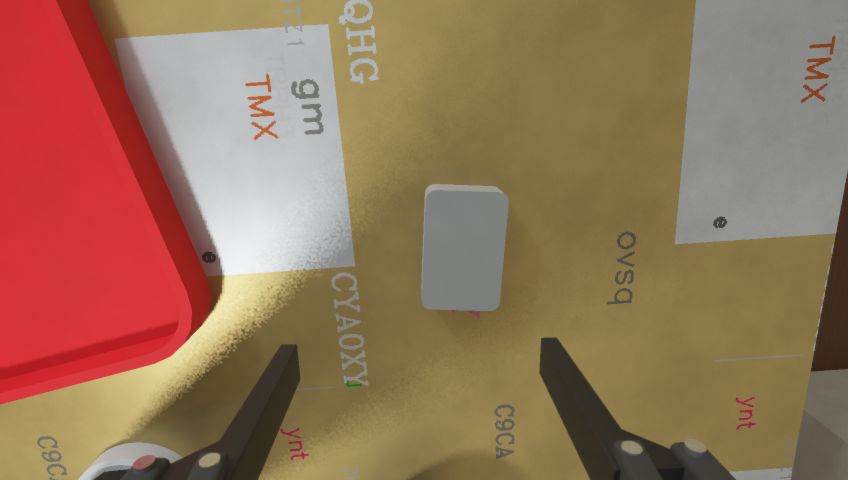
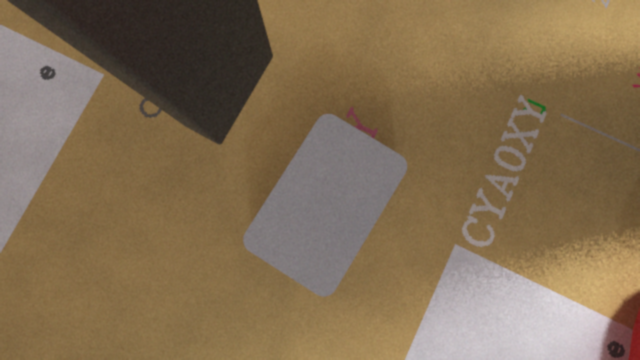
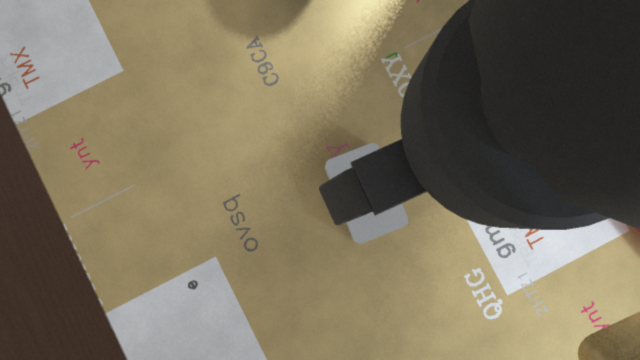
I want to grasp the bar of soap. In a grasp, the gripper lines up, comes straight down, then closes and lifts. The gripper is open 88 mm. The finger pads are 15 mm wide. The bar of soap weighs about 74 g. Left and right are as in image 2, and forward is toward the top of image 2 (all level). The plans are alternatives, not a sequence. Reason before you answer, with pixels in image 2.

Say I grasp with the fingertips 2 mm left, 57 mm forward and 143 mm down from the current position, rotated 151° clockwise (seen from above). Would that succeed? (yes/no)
Open fingertips: (288, 126) and (450, 124)
Their height above the table: 9 mm
Way in: clear.
The fingers overlap it by 14 mm from their tips.
They meet a corner or a slope.
That's too steep for friction to hold.
Answer: no

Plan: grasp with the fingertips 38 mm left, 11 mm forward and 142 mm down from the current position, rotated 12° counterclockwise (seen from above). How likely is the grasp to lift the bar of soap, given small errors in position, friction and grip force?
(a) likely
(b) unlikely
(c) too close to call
Open fingertips: (222, 185) and (382, 234)
Their height above the table: 10 mm
Way in: clear.
The fingers overlap it by 13 mm from their tips.
Width at the pads: 56 mm
Once gripped, the pads press on it about 15° from head-on.
Weight: about 74 g
Center of mass: (325, 203), 7 mm horizontally from the middle of where it's gripped
The pads can hold that.
Answer: a
